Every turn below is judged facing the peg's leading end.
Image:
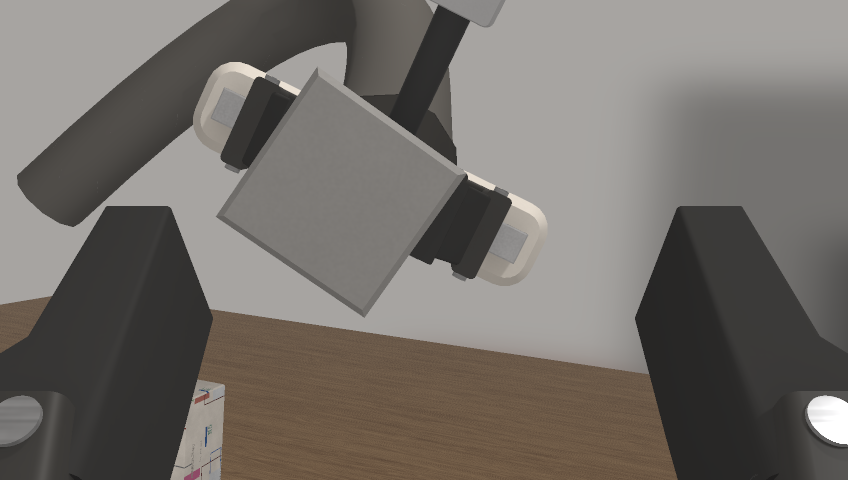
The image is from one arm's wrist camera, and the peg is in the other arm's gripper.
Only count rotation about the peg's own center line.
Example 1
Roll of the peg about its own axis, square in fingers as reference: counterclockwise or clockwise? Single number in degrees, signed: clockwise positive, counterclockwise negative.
+9
